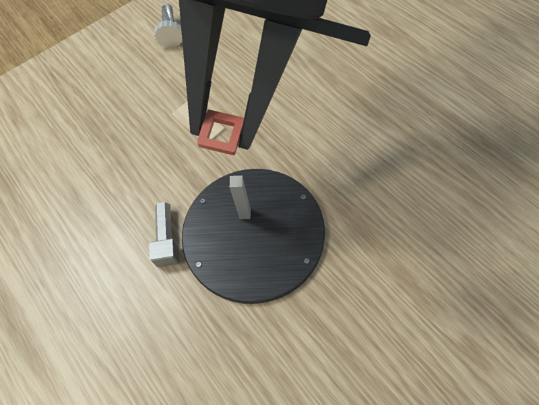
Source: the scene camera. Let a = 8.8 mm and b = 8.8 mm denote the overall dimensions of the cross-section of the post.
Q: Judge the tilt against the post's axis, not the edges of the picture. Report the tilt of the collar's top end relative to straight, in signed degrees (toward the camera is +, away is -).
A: +10°
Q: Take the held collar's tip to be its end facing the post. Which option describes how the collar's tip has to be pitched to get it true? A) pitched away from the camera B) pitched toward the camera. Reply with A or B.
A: B
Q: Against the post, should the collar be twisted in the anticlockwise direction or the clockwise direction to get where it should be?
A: anticlockwise
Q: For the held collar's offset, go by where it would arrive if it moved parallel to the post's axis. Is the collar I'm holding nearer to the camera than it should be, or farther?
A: It's farther than it should be.
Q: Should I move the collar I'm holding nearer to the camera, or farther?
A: I should move it nearer.
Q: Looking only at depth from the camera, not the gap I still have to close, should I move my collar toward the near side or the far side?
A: Toward the near side.
